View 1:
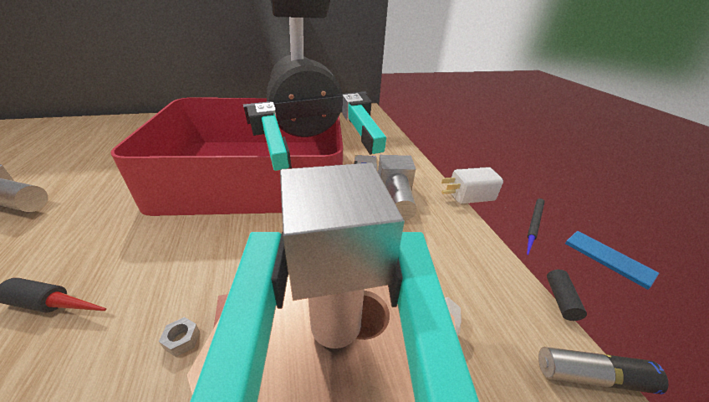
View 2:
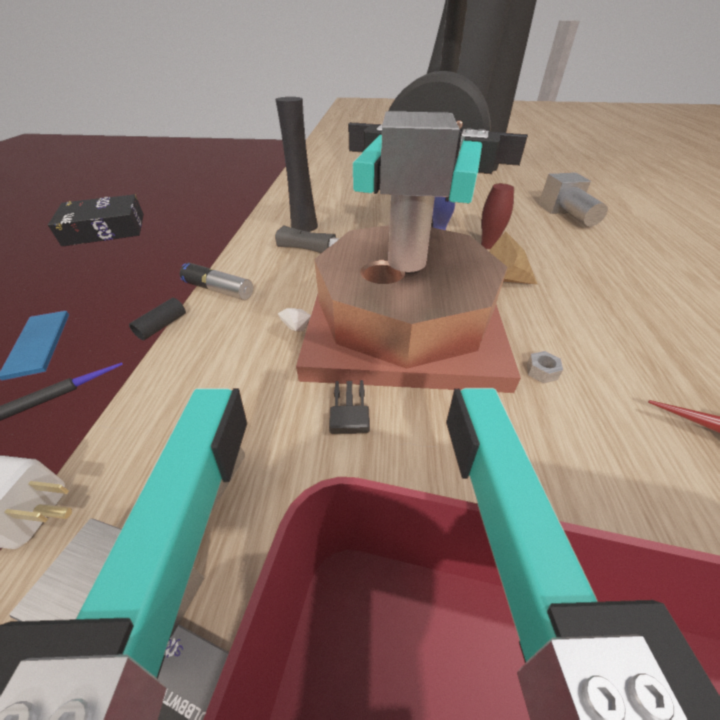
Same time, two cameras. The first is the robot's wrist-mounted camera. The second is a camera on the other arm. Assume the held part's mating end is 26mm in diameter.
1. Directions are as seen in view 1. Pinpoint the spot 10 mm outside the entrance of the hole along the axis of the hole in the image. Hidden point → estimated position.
(363, 302)
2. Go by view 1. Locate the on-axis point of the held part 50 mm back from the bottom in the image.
(335, 256)
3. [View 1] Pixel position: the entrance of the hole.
(362, 313)
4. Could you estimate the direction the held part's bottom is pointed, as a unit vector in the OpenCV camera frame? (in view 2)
[-0.01, 0.73, 0.69]
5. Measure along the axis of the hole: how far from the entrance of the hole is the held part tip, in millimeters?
5.1 mm
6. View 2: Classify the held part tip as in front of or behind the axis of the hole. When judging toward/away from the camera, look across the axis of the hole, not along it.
behind
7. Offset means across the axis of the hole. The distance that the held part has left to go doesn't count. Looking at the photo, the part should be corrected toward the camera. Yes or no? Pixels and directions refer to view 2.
Yes
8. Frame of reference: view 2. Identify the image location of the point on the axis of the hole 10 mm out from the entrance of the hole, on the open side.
(383, 258)
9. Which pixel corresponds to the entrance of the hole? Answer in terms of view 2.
(382, 271)
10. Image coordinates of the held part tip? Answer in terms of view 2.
(406, 261)
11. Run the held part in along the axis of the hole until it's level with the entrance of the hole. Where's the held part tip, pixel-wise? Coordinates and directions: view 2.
(406, 268)
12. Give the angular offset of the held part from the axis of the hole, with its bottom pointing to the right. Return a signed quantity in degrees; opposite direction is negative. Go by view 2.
0
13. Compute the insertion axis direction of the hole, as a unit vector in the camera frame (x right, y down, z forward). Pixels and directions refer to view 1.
[-0.04, 0.80, 0.59]
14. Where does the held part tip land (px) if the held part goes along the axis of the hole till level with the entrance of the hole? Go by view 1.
(335, 328)
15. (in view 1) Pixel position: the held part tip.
(335, 323)
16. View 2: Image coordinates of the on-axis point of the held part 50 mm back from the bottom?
(413, 184)
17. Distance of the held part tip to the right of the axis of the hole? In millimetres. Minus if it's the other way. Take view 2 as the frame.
16.0
